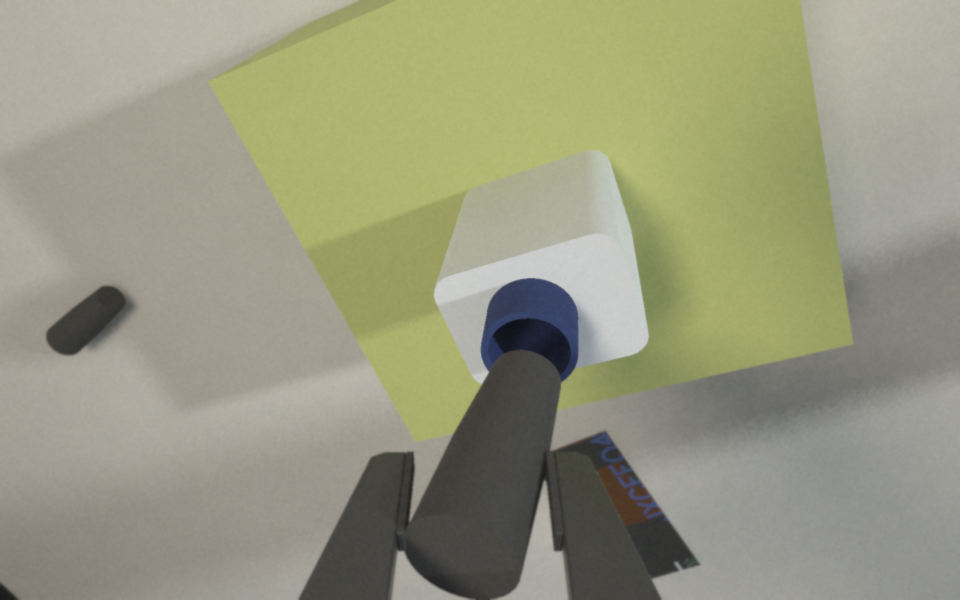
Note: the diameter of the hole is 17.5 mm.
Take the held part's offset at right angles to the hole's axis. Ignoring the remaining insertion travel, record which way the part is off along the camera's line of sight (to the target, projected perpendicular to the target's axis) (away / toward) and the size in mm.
Toward, 1 mm

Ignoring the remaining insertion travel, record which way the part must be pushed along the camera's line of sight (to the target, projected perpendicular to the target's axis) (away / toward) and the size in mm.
Away, 1 mm

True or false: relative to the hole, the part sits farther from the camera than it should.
False

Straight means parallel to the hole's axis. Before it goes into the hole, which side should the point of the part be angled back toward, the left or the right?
It should be angled back toward the left.

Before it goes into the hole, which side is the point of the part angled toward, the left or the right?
It's angled toward the right.
